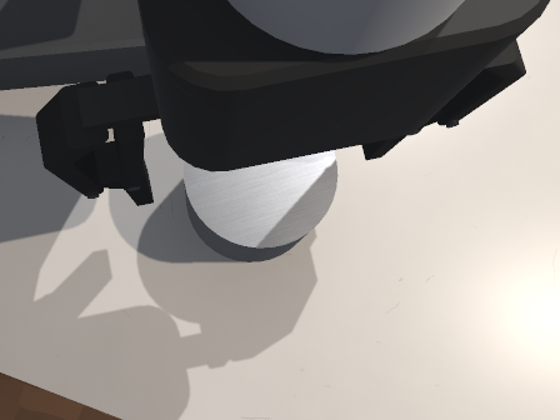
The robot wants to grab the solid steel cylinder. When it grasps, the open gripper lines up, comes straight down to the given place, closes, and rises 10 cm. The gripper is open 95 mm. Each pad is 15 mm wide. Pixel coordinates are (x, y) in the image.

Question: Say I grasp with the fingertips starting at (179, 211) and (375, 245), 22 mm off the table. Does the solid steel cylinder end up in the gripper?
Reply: No.
